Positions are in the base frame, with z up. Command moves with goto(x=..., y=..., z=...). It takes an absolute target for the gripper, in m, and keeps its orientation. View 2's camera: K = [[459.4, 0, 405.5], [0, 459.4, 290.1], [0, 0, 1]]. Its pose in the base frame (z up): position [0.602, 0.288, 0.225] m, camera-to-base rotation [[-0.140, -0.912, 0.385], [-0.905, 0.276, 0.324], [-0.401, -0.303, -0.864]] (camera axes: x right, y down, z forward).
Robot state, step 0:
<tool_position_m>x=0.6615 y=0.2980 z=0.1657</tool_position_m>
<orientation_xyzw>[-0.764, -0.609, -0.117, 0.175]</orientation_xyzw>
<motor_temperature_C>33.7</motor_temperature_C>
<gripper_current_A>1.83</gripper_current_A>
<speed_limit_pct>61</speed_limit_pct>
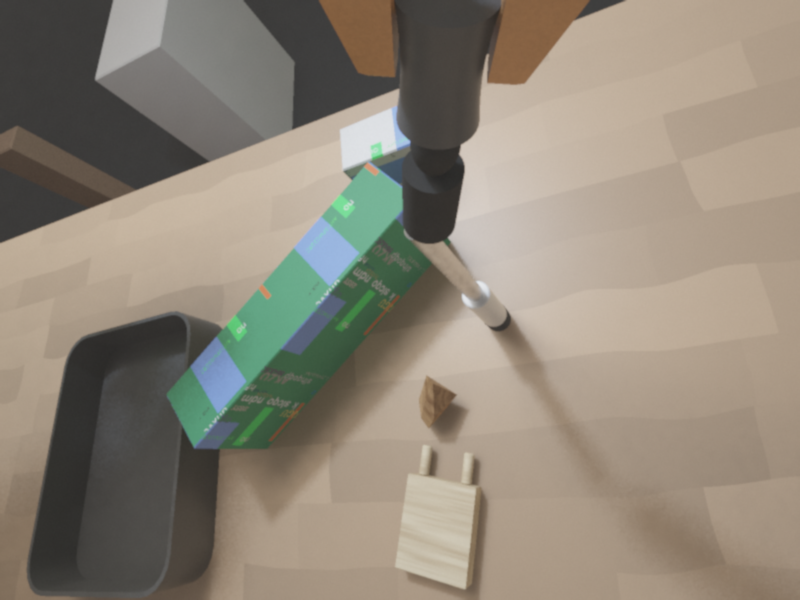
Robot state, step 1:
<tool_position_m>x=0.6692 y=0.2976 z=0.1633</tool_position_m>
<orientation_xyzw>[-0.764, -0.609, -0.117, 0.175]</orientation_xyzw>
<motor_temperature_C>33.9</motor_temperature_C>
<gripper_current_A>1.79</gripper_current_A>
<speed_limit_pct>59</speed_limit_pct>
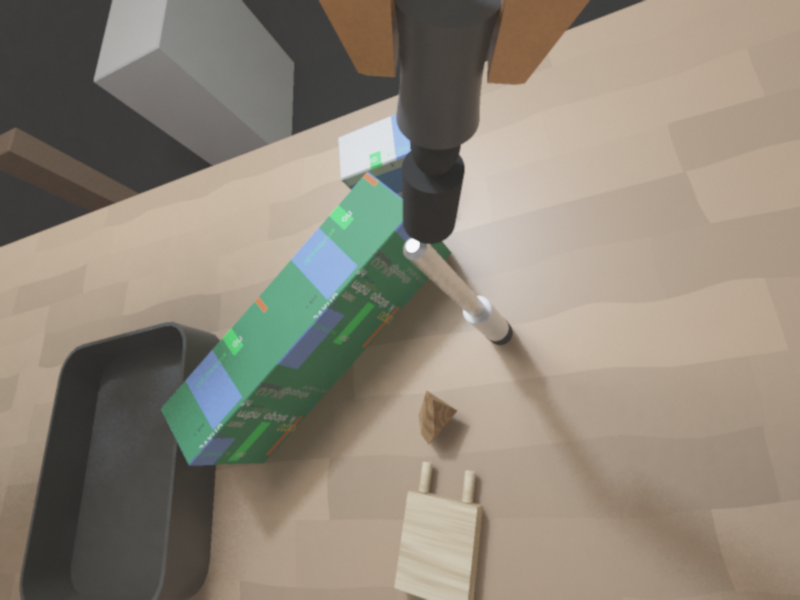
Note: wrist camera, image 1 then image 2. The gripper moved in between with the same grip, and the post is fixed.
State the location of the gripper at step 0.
x=0.6615 y=0.2980 z=0.1657
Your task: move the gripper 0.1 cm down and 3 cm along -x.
goto(x=0.6392, y=0.2976, z=0.1623)
